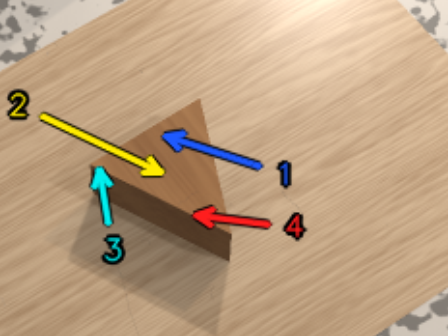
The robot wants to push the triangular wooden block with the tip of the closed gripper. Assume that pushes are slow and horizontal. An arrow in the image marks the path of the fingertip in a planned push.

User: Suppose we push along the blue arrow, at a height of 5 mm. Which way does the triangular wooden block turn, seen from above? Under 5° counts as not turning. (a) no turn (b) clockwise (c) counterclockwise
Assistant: c
